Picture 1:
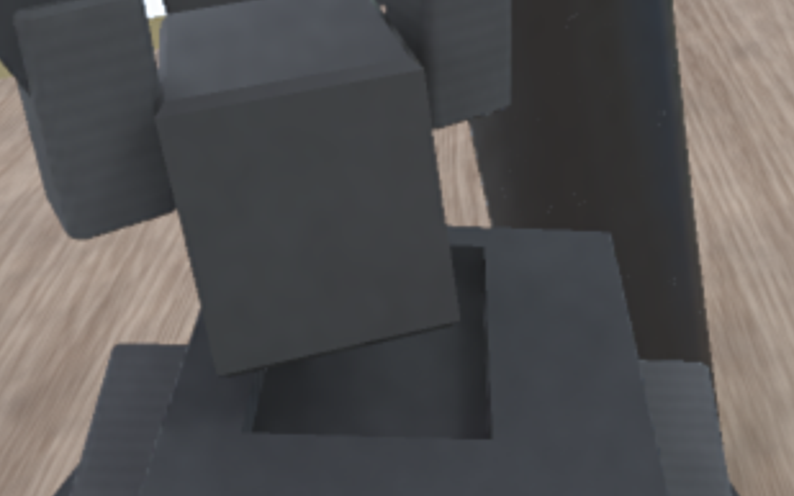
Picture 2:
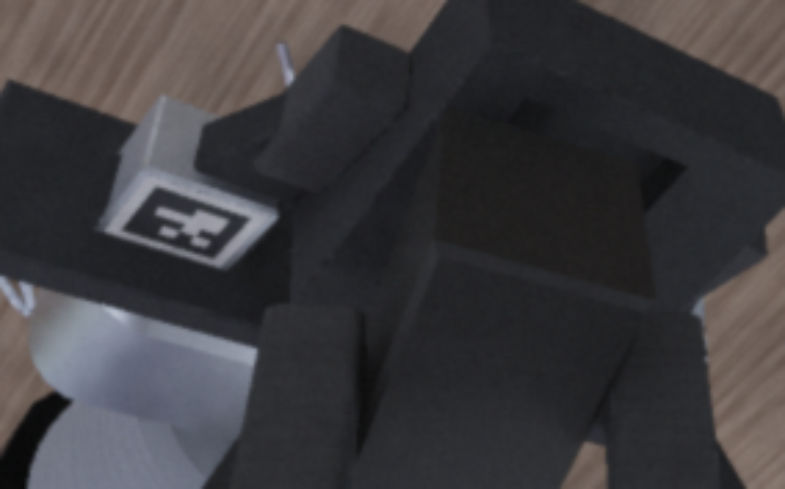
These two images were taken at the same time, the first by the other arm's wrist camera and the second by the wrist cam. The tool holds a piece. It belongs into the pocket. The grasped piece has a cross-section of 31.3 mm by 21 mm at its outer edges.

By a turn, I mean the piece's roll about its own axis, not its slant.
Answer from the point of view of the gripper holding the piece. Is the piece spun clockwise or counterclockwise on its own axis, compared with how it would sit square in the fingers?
clockwise

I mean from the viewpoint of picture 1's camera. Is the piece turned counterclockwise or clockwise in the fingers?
clockwise

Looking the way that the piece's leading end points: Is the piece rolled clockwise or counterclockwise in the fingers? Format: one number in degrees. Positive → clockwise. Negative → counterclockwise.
17.2
